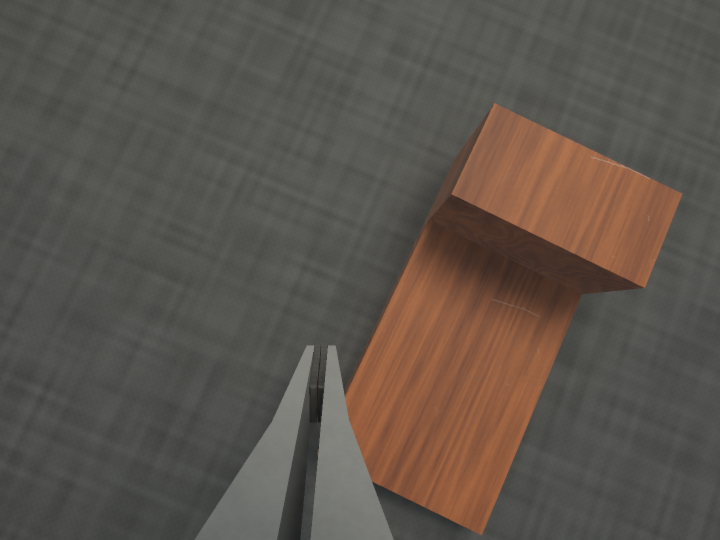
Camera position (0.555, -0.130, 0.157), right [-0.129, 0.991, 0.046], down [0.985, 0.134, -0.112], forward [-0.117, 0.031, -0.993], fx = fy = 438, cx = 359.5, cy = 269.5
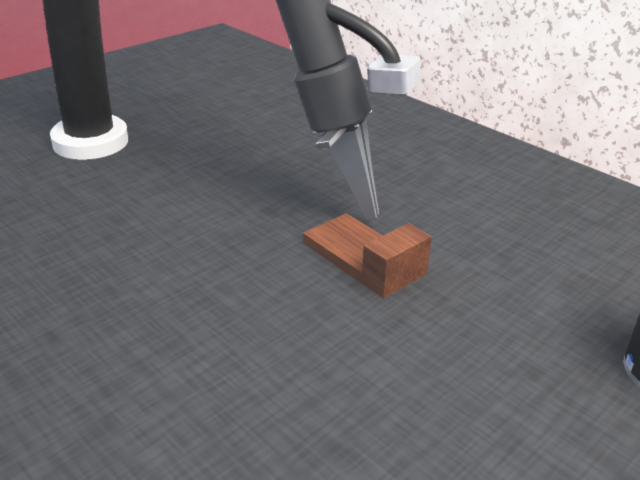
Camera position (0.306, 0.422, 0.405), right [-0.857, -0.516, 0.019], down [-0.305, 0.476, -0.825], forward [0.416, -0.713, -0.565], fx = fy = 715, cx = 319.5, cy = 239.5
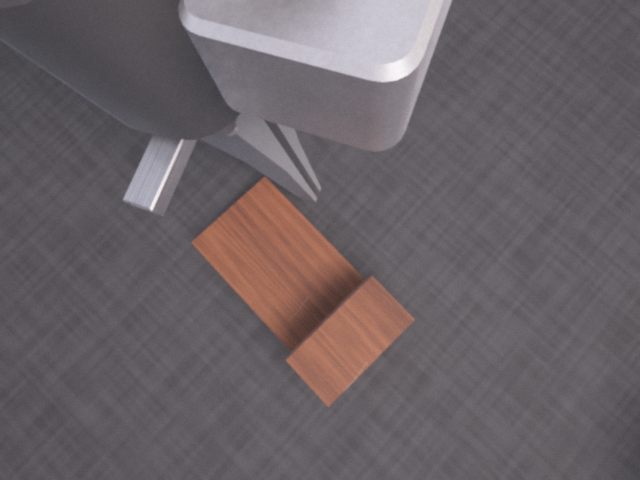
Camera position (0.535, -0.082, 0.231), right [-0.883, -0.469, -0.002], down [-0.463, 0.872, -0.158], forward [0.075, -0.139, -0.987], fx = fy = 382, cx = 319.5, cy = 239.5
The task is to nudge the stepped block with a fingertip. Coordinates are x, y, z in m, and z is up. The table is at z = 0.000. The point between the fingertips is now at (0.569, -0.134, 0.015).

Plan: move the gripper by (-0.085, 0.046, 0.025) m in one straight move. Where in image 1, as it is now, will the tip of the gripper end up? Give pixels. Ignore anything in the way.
(516, 89)

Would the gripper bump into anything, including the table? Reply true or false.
true

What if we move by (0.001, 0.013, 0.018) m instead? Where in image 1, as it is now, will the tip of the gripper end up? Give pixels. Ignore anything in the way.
(363, 375)
